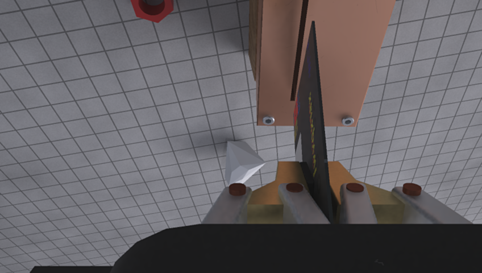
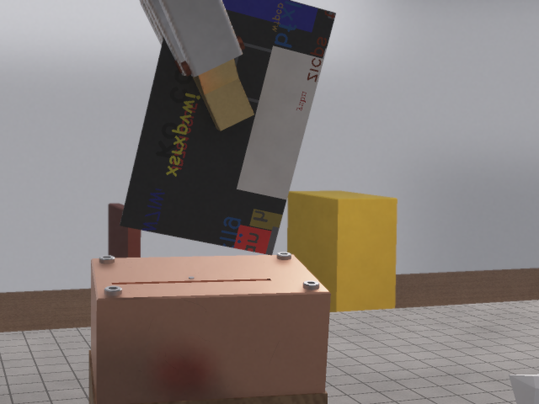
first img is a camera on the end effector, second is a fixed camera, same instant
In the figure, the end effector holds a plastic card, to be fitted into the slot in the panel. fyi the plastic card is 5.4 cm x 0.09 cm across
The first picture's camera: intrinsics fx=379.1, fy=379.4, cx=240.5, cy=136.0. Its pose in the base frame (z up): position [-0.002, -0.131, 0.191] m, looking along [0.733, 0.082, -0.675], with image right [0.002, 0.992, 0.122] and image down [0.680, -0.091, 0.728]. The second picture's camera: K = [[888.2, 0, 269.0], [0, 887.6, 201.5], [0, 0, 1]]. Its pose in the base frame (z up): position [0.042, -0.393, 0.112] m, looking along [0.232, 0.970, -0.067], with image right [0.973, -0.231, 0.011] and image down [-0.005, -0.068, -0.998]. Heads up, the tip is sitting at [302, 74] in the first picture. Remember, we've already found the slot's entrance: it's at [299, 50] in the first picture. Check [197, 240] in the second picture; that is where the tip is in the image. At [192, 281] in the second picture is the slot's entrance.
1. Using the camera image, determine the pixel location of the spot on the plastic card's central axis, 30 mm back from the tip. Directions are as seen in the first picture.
[306, 142]
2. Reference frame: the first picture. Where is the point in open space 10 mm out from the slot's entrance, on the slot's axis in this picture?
[301, 65]
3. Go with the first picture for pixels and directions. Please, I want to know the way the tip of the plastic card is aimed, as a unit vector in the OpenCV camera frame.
[0.03, -0.86, 0.51]
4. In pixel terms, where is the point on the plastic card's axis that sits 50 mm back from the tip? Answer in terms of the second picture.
[232, 98]
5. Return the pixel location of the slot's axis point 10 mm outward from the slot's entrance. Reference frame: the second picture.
[193, 253]
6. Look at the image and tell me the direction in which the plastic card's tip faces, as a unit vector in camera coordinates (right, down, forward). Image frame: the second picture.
[-0.25, 0.95, 0.16]
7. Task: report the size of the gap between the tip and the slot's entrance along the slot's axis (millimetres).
14.5 mm
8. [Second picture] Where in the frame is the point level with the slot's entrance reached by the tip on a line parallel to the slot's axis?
[196, 281]
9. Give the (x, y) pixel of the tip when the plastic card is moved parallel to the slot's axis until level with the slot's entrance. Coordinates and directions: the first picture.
[298, 52]
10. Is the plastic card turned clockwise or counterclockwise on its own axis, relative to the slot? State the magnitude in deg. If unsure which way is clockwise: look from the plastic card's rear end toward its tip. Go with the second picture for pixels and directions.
0°
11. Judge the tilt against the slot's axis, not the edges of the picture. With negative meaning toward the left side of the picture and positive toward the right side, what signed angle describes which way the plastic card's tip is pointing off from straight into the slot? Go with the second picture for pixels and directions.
-12°
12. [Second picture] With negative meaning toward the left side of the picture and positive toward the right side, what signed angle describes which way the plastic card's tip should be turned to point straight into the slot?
+12°
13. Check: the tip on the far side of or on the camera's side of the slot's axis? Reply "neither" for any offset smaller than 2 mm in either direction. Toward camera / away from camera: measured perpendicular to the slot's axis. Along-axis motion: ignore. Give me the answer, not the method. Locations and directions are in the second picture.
neither
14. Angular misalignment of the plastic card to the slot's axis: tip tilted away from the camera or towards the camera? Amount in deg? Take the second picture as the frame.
towards, 1°
